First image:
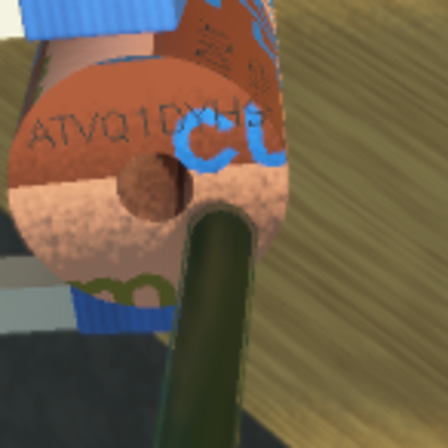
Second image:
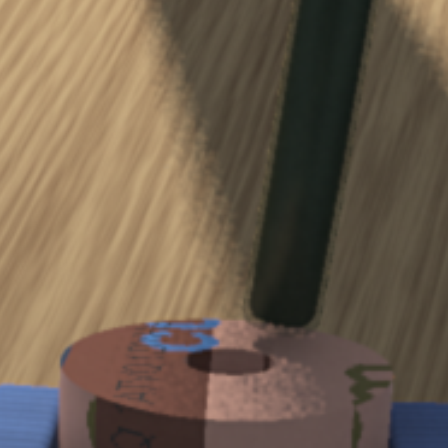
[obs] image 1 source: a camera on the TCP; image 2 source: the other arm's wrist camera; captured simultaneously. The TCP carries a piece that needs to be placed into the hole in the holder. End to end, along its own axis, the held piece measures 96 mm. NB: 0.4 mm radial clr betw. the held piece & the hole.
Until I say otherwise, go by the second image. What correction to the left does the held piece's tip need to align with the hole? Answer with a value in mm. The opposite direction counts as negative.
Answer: 5
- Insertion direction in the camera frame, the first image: [0.02, -0.54, 0.84]
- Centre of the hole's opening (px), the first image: (155, 187)
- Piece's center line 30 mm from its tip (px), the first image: (203, 388)
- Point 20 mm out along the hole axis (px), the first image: (149, 268)
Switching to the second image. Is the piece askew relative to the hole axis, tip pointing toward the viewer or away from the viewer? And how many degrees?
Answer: Away, 5°
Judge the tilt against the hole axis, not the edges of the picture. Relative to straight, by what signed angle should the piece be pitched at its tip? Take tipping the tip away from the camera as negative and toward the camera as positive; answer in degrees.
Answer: +5°
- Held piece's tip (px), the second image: (280, 322)
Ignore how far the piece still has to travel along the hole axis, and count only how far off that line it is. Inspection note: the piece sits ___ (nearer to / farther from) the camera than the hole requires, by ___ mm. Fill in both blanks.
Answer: Farther from, 8 mm
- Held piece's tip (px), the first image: (222, 229)
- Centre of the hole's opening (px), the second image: (229, 361)
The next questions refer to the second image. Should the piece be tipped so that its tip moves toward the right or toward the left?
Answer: Its tip should move toward the right.
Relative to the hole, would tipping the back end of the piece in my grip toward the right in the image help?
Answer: No
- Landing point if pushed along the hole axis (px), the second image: (278, 342)
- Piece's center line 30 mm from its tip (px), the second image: (325, 65)
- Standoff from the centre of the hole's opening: 2 mm
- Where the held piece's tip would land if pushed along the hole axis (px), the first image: (222, 220)
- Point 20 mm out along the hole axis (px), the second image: (237, 179)
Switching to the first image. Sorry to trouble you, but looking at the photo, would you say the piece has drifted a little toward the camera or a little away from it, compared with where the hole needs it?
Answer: away
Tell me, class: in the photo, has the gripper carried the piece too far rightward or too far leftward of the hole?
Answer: It has carried it too far rightward.
